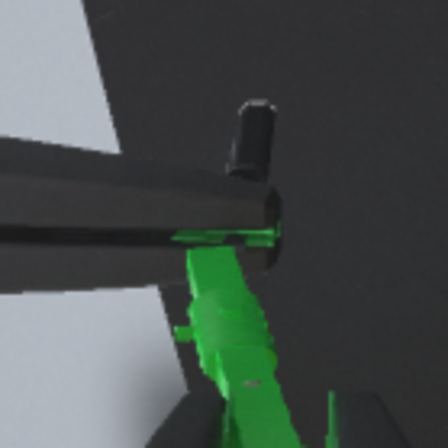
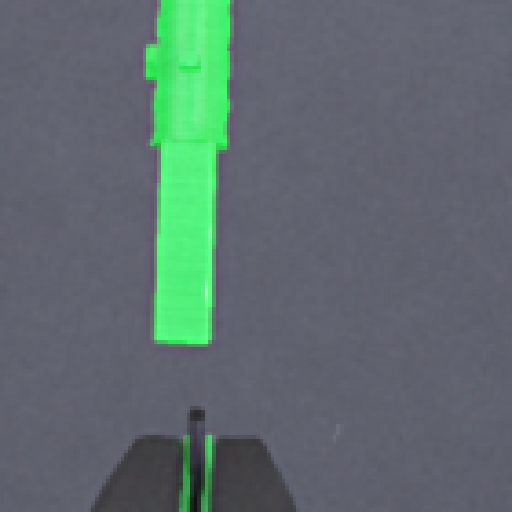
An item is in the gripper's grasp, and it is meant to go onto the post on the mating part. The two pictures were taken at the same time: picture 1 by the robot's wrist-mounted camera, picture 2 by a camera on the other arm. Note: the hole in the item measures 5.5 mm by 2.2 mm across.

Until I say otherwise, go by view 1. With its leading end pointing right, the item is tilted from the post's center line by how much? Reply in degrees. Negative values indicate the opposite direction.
-12
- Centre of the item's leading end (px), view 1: (210, 260)
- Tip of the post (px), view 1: (233, 248)
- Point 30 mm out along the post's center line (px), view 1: (222, 307)
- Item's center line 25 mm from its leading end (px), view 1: (226, 315)
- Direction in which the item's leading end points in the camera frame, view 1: [-0.21, -0.29, 0.93]
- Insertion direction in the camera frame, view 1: [0.00, -0.27, 0.96]
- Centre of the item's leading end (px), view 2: (183, 340)
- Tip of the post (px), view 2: (196, 414)
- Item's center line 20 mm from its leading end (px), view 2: (188, 165)
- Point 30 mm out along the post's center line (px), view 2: (195, 165)
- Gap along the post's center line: 10.4 mm
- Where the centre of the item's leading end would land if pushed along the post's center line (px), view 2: (184, 425)
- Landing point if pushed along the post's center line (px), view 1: (214, 242)
